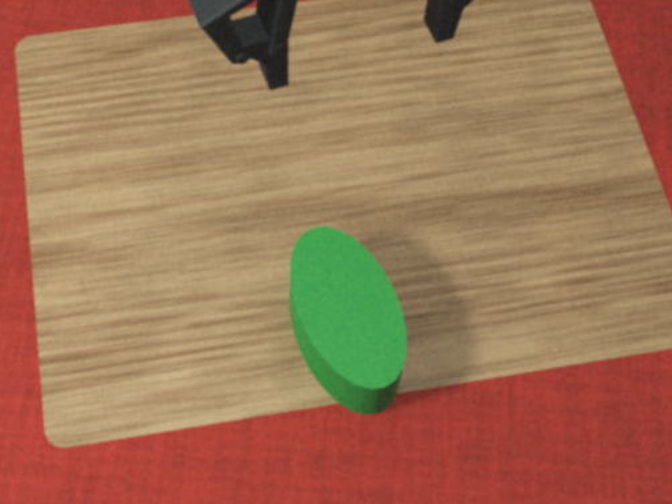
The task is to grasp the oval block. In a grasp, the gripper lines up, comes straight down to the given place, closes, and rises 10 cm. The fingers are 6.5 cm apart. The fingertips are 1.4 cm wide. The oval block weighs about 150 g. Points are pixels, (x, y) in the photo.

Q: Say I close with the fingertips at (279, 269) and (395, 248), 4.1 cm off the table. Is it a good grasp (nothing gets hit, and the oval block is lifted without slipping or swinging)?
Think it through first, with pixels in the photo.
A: Way in: clear.
Between the pads: nothing. They close 0.3 cm short of it.
Answer: No.
